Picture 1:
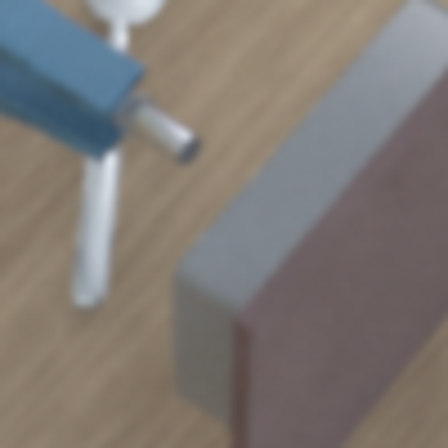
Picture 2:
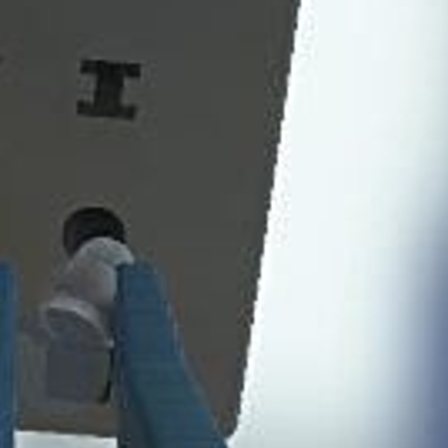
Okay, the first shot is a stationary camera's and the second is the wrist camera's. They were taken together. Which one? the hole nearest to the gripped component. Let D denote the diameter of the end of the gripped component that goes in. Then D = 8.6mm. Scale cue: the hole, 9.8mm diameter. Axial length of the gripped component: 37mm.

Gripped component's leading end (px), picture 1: [189, 152]
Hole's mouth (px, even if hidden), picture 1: [257, 225]
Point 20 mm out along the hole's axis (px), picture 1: [190, 183]
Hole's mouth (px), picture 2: [93, 236]
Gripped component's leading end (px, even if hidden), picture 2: [104, 268]
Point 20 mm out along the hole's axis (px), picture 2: [94, 295]
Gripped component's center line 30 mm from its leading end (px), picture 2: [67, 339]
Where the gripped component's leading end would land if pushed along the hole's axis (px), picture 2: [101, 194]
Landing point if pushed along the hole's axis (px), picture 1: [274, 205]
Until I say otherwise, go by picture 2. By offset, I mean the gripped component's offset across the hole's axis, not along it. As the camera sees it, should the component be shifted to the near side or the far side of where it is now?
the far side
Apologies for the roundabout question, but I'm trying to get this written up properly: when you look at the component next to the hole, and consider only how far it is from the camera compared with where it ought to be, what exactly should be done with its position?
Move it farther from the camera
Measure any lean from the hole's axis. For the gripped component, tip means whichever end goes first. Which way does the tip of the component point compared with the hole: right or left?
Right
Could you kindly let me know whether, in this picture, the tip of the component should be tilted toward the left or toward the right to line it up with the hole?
The tip should be tilted toward the left.
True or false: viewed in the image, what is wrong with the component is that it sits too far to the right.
True
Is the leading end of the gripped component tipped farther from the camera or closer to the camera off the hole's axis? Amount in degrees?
Farther, 10°
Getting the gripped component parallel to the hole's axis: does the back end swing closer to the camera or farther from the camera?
Farther
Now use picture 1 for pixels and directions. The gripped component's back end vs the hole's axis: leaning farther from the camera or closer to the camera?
Farther
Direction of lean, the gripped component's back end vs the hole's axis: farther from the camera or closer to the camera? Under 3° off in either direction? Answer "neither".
Farther
